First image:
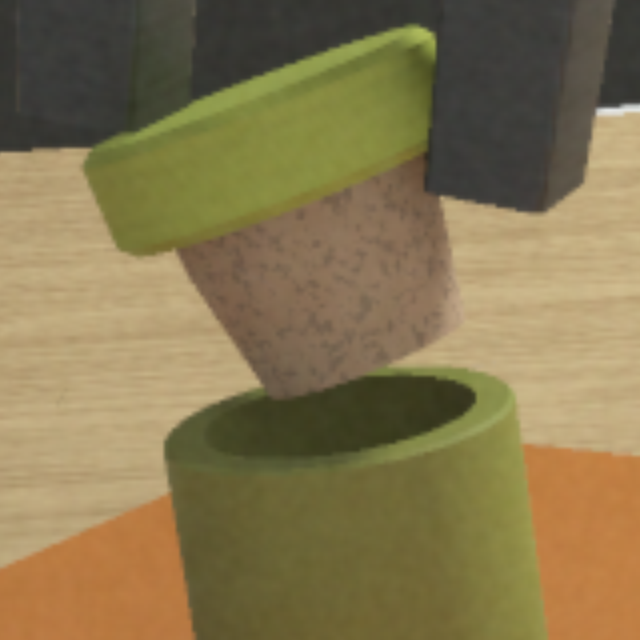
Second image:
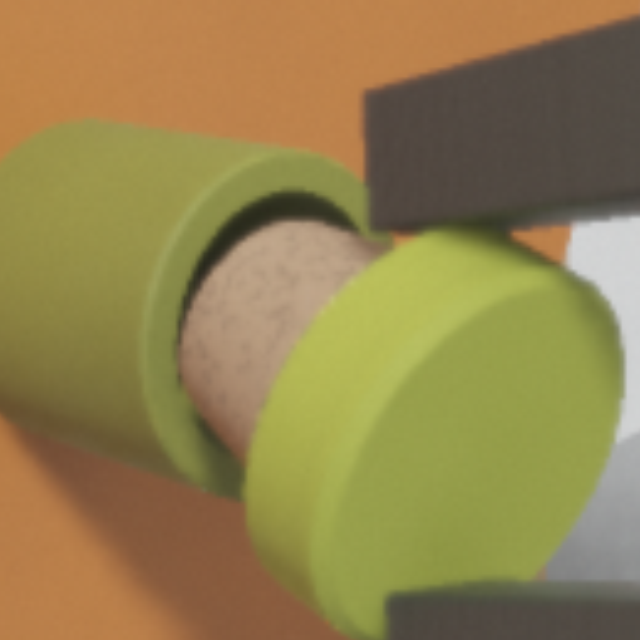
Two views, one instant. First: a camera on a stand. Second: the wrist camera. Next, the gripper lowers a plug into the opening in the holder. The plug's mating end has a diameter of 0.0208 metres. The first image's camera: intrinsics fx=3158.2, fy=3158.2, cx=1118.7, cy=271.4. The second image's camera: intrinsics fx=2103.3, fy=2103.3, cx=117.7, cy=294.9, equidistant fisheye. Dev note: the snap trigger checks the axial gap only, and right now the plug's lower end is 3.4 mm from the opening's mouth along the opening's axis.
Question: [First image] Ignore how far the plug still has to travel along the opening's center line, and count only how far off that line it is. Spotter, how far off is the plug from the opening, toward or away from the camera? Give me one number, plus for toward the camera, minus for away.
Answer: -3.8 mm

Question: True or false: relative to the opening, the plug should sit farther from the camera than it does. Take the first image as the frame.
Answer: False

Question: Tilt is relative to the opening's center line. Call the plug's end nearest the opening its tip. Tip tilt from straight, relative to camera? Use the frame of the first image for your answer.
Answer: 7° toward the camera.

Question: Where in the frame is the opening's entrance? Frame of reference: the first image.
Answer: (340, 415)

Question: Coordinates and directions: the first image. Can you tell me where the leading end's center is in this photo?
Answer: (368, 356)

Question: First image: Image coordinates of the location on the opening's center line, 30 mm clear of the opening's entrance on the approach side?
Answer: (285, 46)

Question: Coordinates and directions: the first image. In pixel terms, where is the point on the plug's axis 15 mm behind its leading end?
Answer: (295, 185)

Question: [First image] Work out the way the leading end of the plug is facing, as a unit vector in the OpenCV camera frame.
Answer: [0.34, 0.92, 0.20]

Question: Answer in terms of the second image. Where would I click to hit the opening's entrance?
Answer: (281, 328)

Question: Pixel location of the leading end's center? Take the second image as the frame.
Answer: (269, 323)

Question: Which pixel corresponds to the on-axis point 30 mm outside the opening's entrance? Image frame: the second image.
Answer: (586, 402)

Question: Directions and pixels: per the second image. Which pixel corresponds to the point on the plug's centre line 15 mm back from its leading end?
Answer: (404, 414)

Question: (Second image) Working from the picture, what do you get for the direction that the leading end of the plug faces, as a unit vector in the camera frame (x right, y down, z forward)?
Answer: [-0.58, -0.42, 0.70]

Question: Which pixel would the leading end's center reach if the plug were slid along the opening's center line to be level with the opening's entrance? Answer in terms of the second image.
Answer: (238, 315)

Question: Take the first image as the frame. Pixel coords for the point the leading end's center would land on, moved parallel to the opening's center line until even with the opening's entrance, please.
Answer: (374, 397)

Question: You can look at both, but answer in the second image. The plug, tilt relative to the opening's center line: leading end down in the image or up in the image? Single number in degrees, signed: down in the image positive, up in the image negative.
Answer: -15

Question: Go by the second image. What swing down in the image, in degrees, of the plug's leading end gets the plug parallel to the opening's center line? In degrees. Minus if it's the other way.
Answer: +15

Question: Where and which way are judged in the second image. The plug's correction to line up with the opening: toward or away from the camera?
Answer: Away

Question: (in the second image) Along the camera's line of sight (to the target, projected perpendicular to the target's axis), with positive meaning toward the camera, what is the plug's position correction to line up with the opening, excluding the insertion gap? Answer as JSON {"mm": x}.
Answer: {"mm": -4.8}
